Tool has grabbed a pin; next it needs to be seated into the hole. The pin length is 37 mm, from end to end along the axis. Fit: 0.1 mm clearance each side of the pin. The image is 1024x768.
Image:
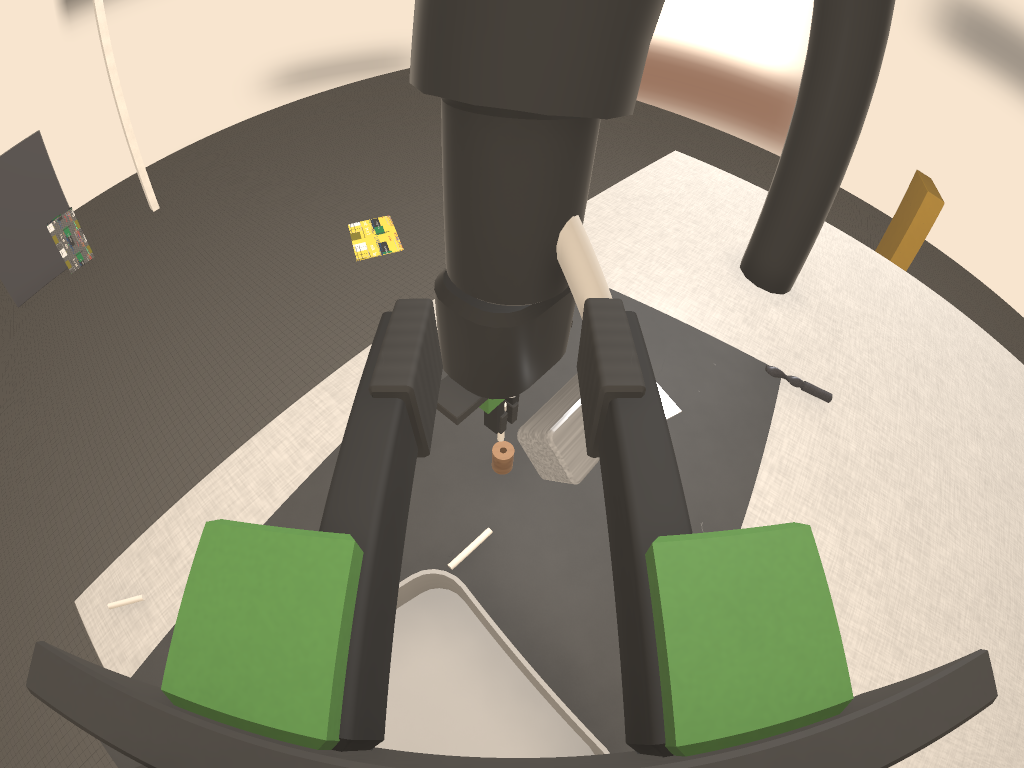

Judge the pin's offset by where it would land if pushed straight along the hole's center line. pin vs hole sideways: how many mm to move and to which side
2 mm, right

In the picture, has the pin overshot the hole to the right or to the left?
It has overshot to the left.

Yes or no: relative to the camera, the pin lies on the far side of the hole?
No

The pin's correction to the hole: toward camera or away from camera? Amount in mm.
Away from camera, 3 mm.
